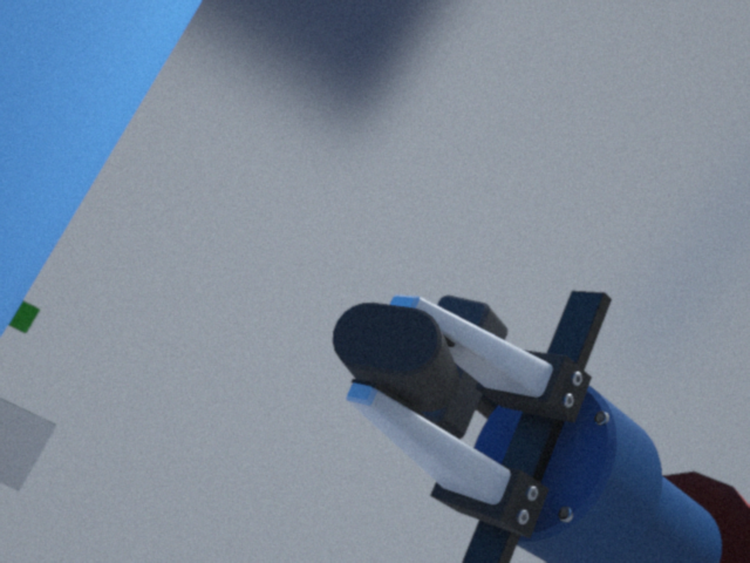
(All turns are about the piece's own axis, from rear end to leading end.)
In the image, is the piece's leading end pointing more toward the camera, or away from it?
Toward

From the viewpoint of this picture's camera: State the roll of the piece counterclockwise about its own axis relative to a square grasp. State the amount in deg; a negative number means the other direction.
12.1
